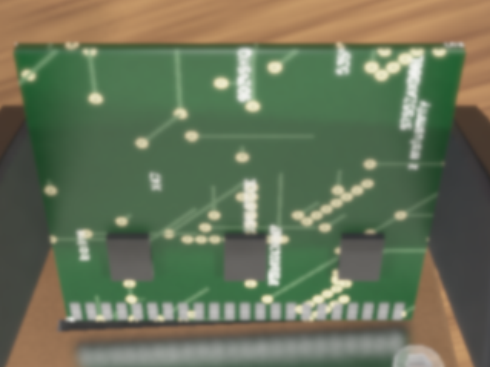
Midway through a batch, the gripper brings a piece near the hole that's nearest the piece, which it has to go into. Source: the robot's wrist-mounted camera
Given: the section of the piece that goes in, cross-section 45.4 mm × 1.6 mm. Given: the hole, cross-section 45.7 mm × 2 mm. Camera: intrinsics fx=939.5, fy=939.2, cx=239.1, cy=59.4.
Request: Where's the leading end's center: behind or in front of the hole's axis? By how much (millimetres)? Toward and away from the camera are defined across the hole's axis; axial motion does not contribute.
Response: in front, 1.4 mm
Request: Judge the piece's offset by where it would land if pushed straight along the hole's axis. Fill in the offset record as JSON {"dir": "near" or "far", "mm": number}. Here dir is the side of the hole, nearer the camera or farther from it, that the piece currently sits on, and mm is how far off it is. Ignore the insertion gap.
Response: {"dir": "near", "mm": 1.4}
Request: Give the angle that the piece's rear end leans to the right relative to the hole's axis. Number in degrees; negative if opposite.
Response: 2
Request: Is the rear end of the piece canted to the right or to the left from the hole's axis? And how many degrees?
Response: right, 2°
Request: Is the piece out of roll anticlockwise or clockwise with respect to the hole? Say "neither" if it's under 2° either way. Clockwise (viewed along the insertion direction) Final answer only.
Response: neither
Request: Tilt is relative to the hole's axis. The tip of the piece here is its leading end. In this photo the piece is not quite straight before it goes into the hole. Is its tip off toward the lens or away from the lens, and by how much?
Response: Away from the lens, 3°
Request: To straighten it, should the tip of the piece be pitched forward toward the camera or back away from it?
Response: The tip should be pitched forward toward the camera.
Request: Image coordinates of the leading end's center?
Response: [239, 316]
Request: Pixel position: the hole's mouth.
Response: [226, 318]
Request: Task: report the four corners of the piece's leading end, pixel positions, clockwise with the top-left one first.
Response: [71, 311], [407, 311], [409, 321], [70, 321]
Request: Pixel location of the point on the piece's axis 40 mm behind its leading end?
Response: [239, 92]
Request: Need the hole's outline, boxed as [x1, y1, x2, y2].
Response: [57, 305, 397, 331]
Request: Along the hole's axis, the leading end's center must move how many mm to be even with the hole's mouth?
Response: 2.1 mm
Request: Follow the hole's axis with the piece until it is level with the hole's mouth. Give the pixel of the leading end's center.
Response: [240, 326]
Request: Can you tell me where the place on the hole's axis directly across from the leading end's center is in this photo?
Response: [226, 308]
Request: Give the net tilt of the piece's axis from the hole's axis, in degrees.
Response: 4°
